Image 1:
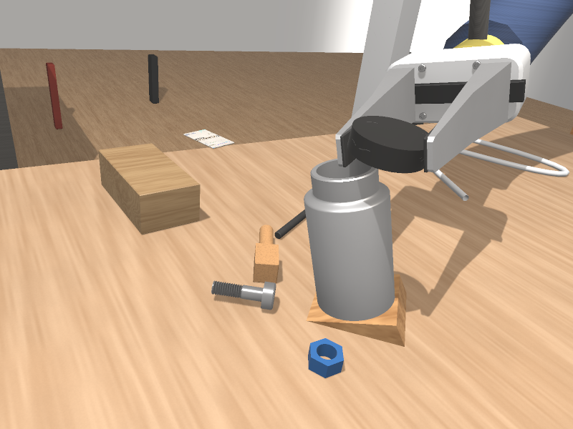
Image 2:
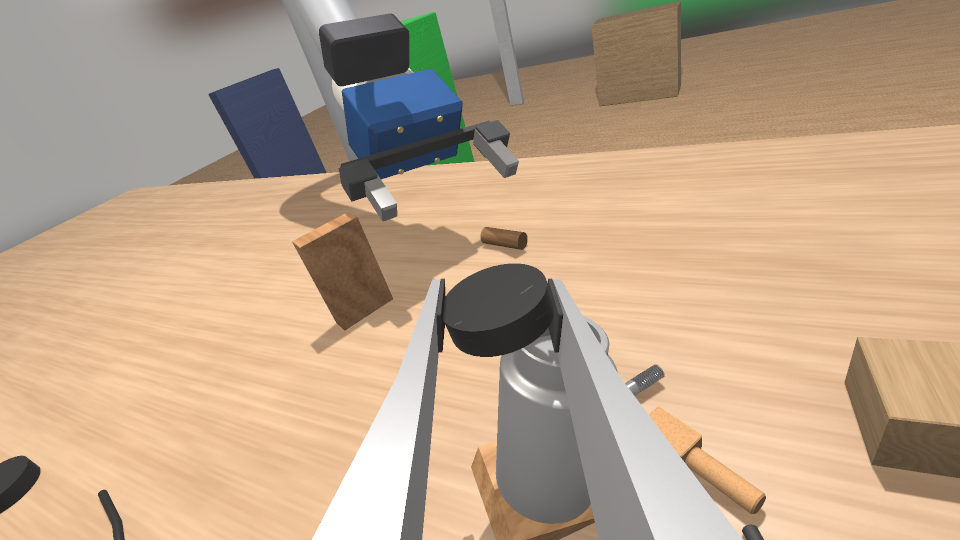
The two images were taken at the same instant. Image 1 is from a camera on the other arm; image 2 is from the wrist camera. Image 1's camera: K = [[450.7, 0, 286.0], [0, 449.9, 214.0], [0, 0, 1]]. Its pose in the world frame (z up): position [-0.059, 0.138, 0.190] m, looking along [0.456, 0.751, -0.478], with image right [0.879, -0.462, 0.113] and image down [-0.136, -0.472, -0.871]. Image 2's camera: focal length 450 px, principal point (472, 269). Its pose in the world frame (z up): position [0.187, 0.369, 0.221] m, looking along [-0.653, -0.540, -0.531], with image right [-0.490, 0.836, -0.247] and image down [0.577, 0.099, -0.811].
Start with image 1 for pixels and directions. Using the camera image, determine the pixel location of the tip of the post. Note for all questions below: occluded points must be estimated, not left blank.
(343, 168)
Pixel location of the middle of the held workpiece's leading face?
(386, 153)
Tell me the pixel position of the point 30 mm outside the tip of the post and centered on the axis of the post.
(338, 109)
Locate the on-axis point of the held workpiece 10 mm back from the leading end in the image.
(392, 134)
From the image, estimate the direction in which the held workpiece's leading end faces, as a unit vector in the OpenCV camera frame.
[-0.15, 0.83, 0.55]
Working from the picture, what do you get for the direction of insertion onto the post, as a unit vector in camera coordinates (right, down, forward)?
[0.14, 0.90, 0.42]
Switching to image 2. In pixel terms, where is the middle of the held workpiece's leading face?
(501, 319)
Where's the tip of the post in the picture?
(561, 335)
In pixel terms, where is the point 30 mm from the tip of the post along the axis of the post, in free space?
(570, 264)
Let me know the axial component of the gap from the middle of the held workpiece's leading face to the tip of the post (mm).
8 mm
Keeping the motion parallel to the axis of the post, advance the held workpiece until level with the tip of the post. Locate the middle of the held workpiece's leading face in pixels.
(501, 337)
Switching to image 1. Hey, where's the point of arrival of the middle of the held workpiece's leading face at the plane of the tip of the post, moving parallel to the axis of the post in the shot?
(387, 169)
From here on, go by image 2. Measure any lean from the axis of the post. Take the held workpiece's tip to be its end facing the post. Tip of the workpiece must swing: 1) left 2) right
1
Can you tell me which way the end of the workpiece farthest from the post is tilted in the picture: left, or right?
Left
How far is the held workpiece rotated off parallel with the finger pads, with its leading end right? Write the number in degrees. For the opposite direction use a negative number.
18.4
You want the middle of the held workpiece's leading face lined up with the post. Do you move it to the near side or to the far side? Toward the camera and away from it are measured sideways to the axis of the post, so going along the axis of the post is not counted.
far side
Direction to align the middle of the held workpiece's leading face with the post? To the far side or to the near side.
far side
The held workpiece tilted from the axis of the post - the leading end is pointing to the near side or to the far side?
far side
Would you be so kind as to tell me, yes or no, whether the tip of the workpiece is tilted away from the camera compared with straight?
Yes
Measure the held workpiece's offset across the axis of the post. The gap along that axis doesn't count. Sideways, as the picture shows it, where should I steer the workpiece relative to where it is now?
Further right
